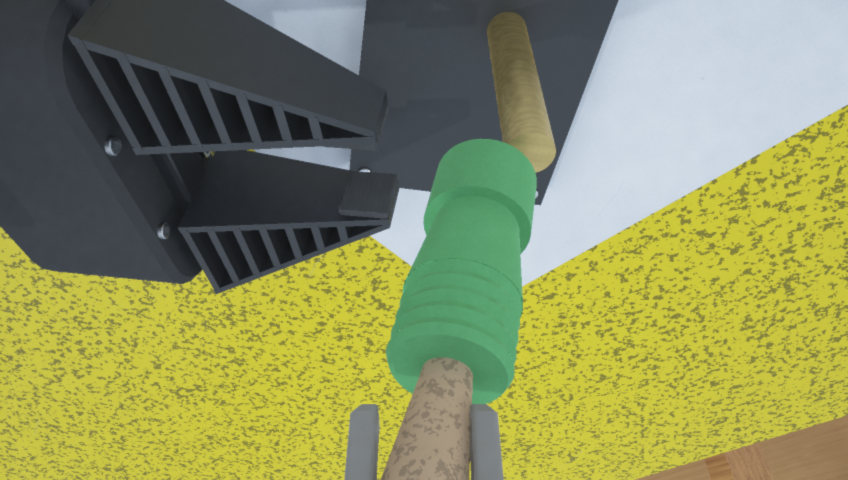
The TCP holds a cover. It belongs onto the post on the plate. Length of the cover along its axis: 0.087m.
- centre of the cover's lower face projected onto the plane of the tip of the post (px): (483, 158)
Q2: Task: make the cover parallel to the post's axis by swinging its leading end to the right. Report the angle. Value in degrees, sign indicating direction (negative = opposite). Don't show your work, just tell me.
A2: -11
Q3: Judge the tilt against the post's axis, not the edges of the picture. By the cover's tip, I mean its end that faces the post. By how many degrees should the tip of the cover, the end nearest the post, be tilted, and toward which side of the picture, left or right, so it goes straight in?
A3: 11° to the left
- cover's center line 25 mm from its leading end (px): (470, 256)
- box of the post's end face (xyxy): [505, 132, 555, 173]
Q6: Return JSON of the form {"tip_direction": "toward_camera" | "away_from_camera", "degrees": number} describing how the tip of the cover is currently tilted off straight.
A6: {"tip_direction": "away_from_camera", "degrees": 3}
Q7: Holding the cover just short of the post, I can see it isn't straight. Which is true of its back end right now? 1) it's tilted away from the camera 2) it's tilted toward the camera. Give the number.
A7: 2
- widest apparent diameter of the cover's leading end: 100 px
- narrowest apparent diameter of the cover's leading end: 78 px
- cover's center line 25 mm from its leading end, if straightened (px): (494, 258)
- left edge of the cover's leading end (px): (438, 181)
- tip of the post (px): (530, 153)
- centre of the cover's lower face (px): (486, 179)
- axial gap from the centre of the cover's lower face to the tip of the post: 8.1 mm
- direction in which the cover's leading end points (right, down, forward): [0.19, -0.68, 0.71]
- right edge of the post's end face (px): (555, 149)
